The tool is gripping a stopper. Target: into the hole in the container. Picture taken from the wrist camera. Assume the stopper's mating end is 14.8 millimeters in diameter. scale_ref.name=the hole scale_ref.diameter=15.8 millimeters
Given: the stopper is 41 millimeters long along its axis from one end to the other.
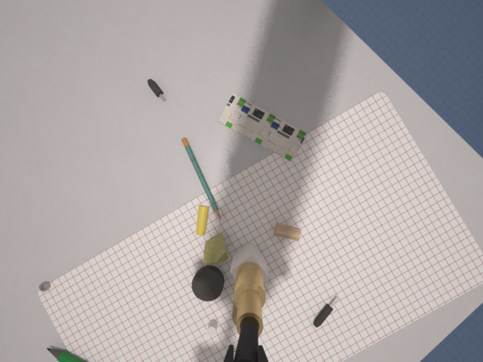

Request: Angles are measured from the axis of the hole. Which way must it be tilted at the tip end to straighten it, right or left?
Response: left
